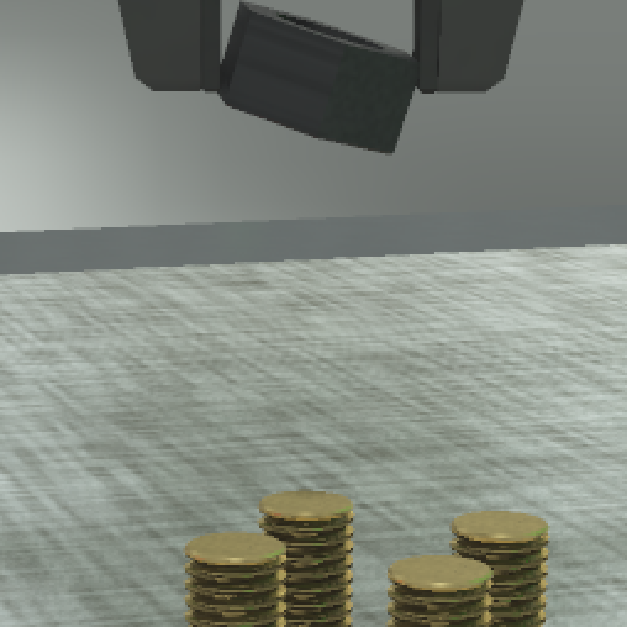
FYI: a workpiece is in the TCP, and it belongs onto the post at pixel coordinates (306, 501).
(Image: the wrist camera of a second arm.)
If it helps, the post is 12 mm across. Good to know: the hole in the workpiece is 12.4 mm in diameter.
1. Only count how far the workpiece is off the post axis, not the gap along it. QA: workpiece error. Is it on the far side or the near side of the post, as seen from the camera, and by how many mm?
Near side, 17.0 mm

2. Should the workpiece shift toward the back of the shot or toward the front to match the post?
Toward the back

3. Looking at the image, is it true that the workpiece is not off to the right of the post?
Yes

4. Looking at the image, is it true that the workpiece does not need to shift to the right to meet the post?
No

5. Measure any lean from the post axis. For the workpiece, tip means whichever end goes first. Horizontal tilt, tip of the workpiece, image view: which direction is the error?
Left

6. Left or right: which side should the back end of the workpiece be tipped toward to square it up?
Left

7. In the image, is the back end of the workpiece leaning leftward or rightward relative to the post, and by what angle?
Rightward, 17°
